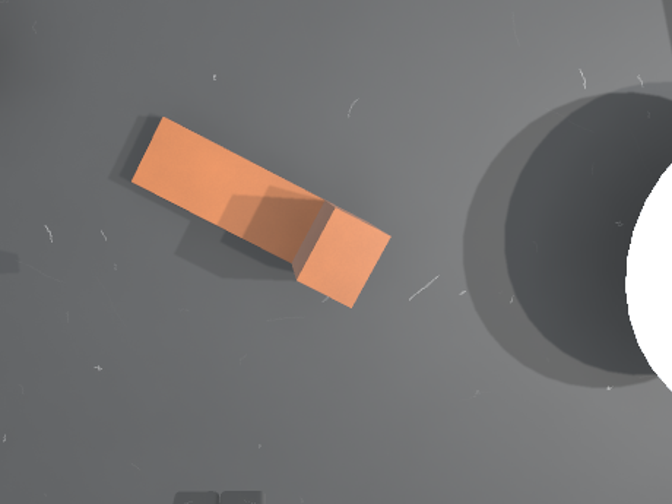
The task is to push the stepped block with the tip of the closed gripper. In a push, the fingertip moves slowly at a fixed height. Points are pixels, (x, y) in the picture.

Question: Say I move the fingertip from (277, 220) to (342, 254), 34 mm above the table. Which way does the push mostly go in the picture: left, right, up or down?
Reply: right

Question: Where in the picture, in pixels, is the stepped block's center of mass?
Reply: (287, 222)

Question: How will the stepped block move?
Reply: It slides along with almost no turn.
